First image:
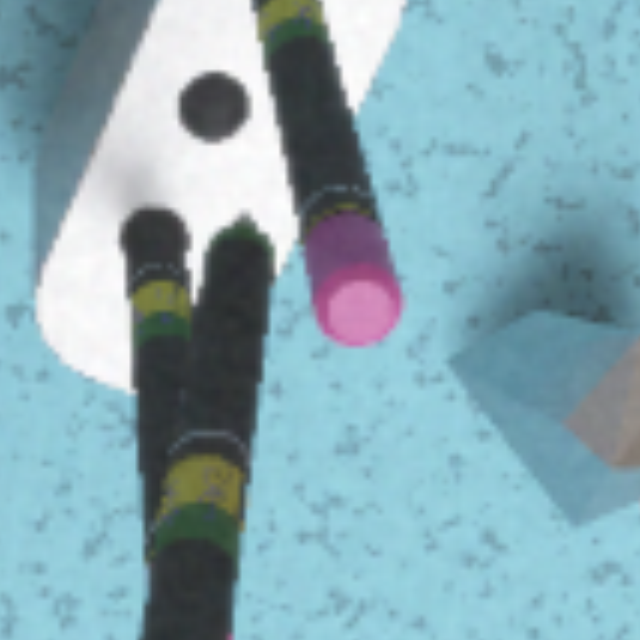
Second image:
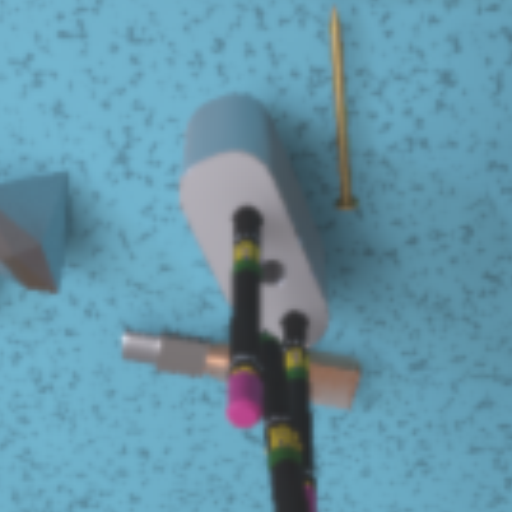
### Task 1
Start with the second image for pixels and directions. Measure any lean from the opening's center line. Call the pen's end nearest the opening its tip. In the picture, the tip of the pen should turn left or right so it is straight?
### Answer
right

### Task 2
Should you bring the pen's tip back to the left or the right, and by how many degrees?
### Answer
The right, 3°

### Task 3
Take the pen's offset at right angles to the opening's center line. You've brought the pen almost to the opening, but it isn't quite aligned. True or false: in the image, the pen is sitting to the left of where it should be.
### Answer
True

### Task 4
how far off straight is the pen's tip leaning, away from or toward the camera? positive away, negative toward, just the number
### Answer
+7°
